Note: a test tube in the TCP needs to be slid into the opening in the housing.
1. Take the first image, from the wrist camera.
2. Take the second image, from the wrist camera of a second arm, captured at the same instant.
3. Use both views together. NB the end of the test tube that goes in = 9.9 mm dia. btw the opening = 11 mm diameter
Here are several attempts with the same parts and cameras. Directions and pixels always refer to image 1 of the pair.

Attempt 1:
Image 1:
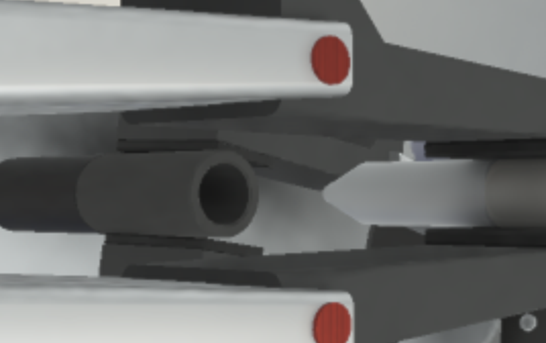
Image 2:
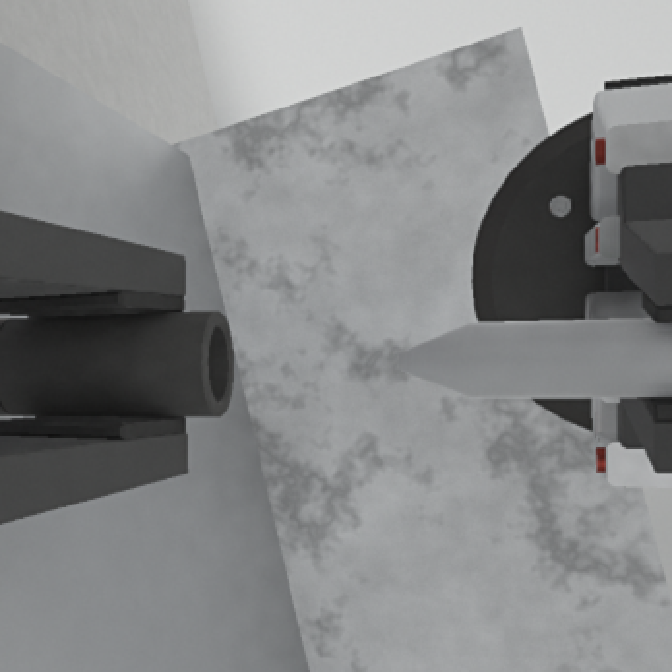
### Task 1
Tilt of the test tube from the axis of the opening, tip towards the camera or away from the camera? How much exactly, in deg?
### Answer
0°
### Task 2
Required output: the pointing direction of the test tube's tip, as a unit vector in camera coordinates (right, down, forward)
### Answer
[-0.83, 0.00, 0.57]

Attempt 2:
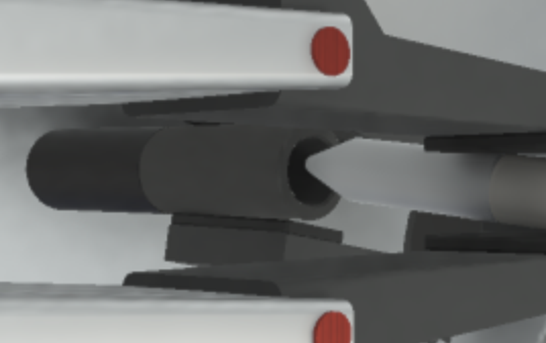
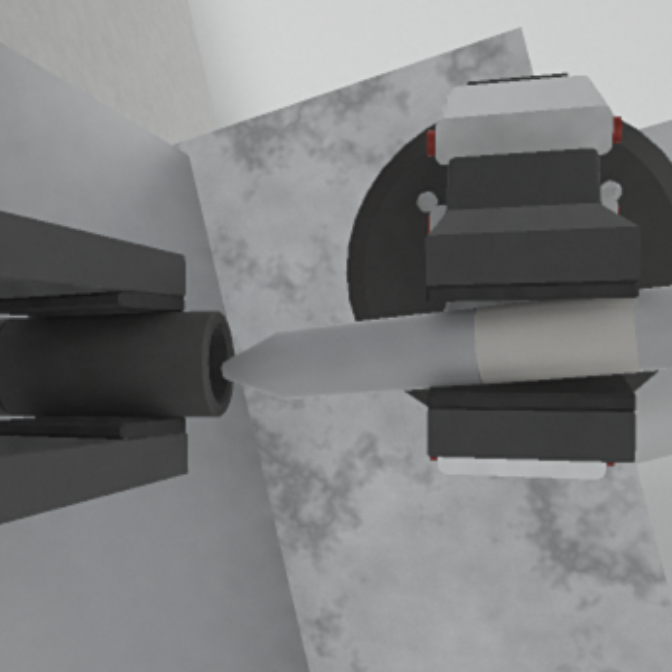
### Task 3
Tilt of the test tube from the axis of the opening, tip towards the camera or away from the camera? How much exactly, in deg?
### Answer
towards, 5°
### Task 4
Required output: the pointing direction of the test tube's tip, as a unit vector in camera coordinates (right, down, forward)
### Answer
[-0.88, -0.12, 0.46]

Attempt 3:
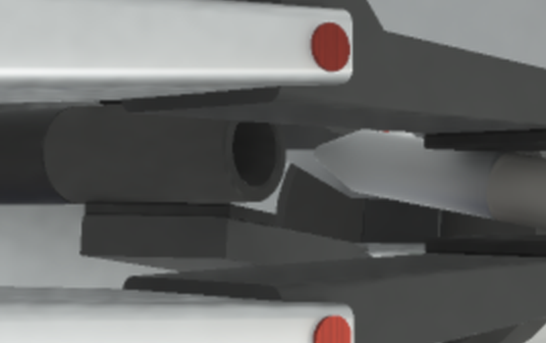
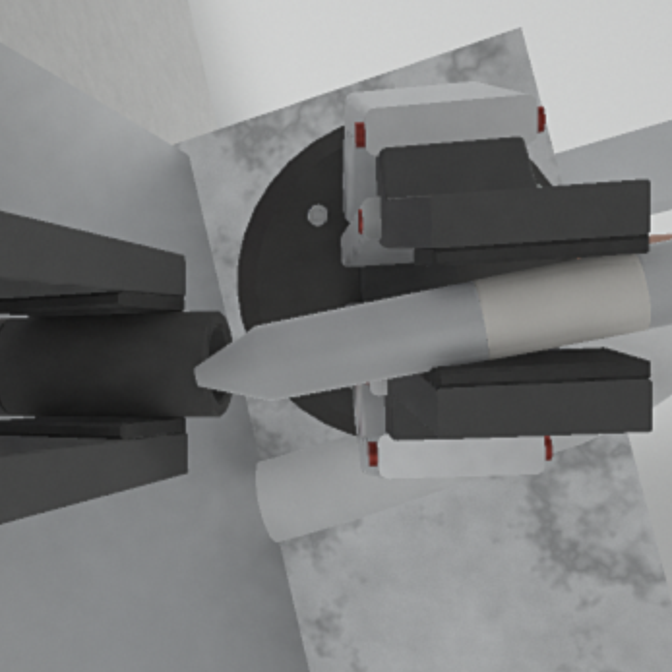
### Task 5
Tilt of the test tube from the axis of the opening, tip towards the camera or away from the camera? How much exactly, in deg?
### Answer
away, 10°
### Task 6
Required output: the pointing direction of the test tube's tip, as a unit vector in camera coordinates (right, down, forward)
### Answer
[-0.85, -0.16, 0.50]

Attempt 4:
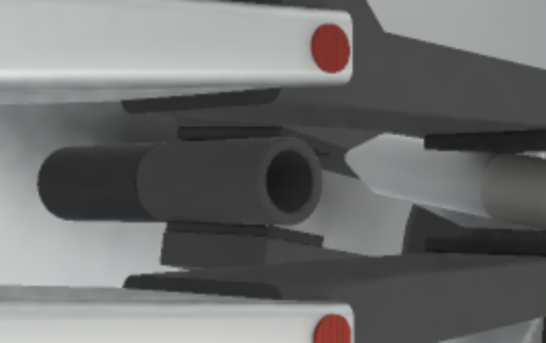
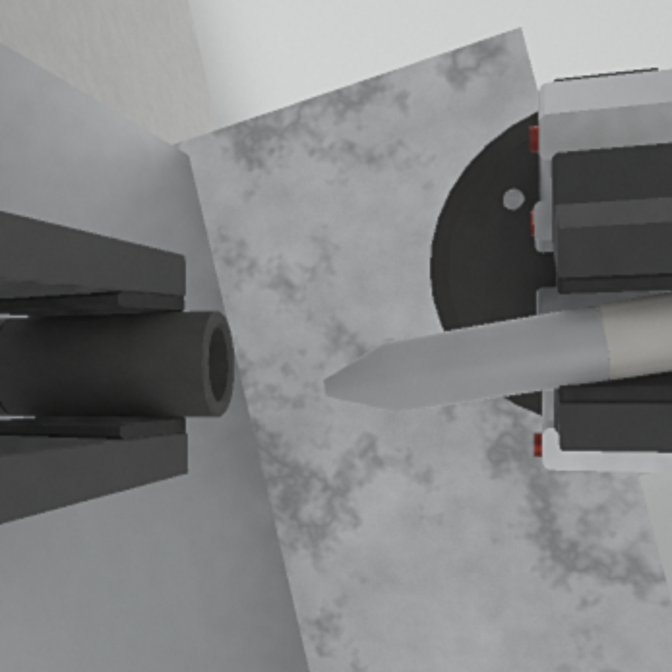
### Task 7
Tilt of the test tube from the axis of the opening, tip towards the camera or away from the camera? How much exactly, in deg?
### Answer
away, 7°
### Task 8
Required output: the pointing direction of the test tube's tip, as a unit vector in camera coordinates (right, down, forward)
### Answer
[-0.74, -0.15, 0.66]
